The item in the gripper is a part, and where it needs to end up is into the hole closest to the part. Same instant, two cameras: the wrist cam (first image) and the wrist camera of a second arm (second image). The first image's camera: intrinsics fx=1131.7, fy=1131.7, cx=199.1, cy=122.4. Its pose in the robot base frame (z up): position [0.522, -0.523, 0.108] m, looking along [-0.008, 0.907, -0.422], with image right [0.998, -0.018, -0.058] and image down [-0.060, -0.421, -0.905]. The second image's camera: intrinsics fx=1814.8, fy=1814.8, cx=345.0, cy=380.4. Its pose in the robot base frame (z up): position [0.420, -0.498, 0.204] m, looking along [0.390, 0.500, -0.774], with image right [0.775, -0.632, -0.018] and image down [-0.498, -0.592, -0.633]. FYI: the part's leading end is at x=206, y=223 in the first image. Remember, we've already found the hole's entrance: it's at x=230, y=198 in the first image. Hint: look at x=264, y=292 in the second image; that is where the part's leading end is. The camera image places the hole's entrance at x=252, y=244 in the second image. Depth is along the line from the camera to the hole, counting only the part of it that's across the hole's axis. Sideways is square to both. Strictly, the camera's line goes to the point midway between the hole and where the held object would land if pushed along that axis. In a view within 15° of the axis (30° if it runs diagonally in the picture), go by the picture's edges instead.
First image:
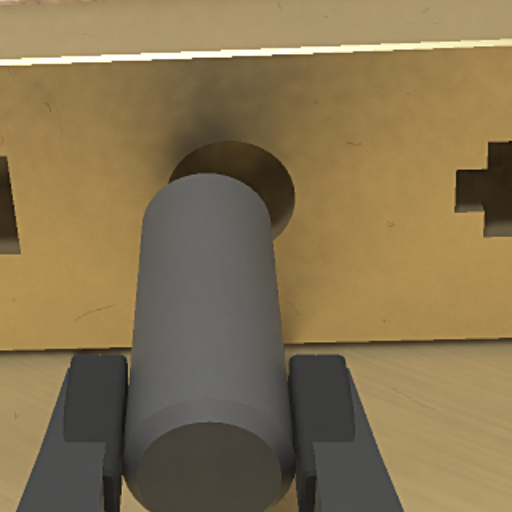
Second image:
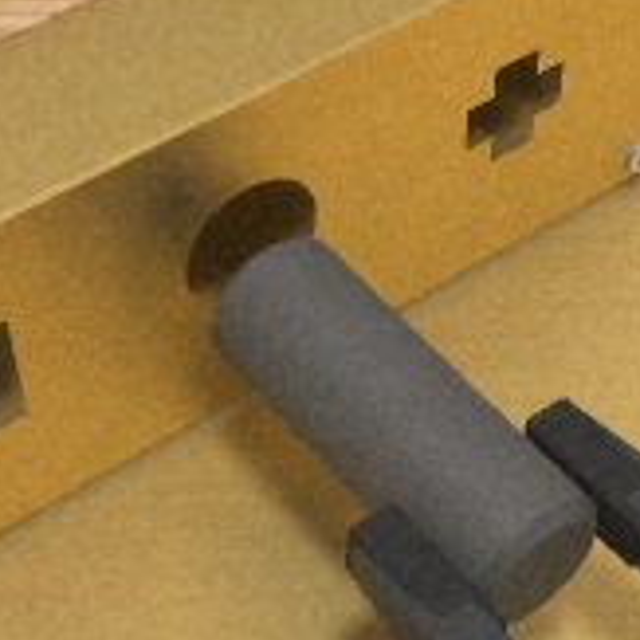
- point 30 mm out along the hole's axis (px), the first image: x=228, y=290
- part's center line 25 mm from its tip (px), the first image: x=207, y=309
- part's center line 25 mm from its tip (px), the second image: x=371, y=400
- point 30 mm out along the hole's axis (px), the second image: x=372, y=368
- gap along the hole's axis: 9.2 mm
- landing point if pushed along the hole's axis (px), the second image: x=229, y=255
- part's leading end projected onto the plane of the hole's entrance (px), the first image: x=208, y=198
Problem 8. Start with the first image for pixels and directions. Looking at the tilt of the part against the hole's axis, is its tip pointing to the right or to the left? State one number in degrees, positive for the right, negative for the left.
-2
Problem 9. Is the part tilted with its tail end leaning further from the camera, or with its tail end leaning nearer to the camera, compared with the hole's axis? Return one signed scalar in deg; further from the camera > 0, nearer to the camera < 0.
2
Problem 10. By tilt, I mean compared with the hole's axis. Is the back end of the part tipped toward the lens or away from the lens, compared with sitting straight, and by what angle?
Away from the lens, 2°
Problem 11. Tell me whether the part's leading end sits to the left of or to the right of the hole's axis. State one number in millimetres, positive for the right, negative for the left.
-4.1
